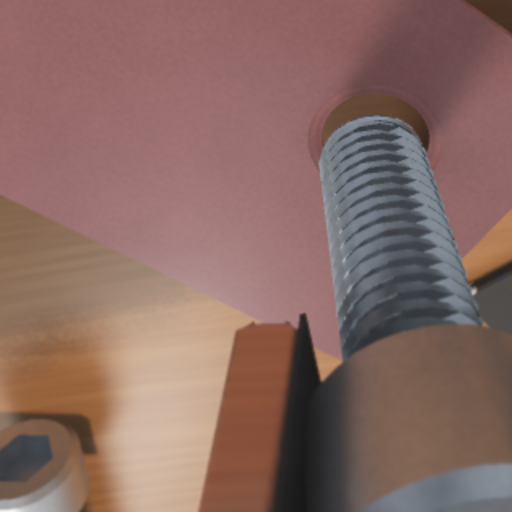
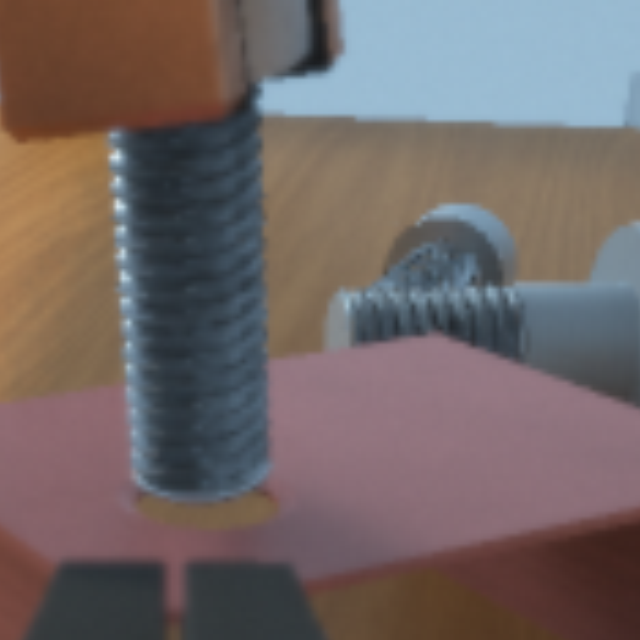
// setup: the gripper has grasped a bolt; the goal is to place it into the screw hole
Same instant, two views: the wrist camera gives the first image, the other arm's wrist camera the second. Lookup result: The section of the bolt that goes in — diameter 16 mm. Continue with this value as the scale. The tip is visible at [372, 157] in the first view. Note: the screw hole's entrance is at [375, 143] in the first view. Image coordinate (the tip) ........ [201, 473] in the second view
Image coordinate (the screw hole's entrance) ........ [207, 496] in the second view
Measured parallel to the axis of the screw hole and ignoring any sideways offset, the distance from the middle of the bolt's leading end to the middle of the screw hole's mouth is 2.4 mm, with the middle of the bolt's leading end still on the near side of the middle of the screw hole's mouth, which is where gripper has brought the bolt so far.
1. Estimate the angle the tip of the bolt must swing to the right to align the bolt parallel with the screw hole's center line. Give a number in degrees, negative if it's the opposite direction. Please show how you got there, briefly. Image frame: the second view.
Tip at [201, 473]
30 mm back along its center line: [188, 212]
If it were straight, that would be at [210, 198]
The difference has a component of 21.5 px to the left
At about 9.63 px/mm, that's 21.5 / 9.63 = 2.2 mm
Its rear end leans asin(2.2 / 30) = 4° that way, so its tip points to the right
=> -4
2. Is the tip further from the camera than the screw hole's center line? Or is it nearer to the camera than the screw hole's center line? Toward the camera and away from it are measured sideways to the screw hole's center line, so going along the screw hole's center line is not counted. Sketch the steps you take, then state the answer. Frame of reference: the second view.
The second view: tip at [201, 473], screw hole at [207, 496]
The first view: tip at [372, 157], screw hole at [375, 143]
Let g be the gap along the axis, d the offset away from the second view's camera, and s the offset to the right in the second view
s ≈ -0.7 mm
In the second view it looks 2.5 mm out along the axis: 0.94 g + 0.34 d = 2.5
In the first view it looks -0.3 mm across the axis (right is positive): -0.89 d - 0.46 s = -0.3
Solving: g = 2.4 mm, d = 0.7 mm
=> Further
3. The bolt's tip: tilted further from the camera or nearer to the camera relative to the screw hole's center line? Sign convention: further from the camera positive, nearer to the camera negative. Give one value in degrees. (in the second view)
9
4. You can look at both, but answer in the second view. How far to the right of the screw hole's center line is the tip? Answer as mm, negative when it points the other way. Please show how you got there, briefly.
Tip at [201, 473], screw hole at [207, 496]
Gap along the axis ≈ 2.4 mm
Pushed straight in, it lands at [201, 493]
Its miss has a component of 6.5 px to the left
Scale that way ≈ 8.89 px/mm
Offset = 6.5 / 8.89 = 0.7 mm
=> -0.7
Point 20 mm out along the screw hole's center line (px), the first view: [368, 226]
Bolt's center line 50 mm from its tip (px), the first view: [438, 453]
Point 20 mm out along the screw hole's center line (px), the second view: [213, 318]
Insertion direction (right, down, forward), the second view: [0.00, 0.89, 0.45]
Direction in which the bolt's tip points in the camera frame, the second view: [0.09, 0.81, 0.58]
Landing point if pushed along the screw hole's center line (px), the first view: [372, 148]
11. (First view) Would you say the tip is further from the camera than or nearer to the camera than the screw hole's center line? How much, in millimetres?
Further, 1.0 mm
